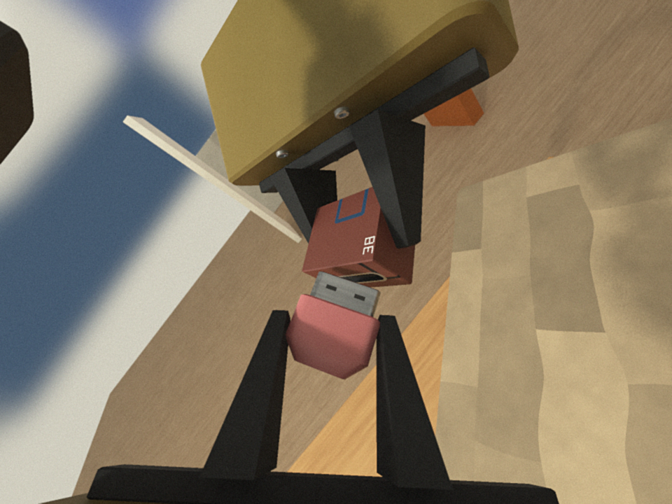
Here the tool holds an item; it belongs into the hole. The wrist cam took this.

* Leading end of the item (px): [349, 282]
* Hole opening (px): [356, 278]
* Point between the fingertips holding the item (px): [333, 316]
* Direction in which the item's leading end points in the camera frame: [0.33, -0.89, 0.32]
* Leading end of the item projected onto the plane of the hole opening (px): [351, 270]
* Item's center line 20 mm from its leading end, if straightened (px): [339, 340]
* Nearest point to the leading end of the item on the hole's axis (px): [354, 290]
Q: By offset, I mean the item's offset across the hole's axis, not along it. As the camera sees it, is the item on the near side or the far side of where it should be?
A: the near side
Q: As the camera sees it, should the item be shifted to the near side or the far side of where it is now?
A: the far side
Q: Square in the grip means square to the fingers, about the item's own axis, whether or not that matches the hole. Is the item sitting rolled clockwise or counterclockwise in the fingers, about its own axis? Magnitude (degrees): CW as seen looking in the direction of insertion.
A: 2° counterclockwise
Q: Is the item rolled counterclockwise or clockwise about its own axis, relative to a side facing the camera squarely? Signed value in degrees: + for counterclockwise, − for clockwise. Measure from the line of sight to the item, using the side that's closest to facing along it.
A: 3
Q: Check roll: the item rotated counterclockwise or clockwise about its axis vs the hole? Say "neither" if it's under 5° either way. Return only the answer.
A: Clockwise
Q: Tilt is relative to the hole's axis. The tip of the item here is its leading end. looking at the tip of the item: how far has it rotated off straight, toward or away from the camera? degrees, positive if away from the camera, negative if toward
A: -3°
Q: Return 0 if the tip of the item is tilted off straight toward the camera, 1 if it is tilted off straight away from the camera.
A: 0
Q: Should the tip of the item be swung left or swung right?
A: It should be swung left.
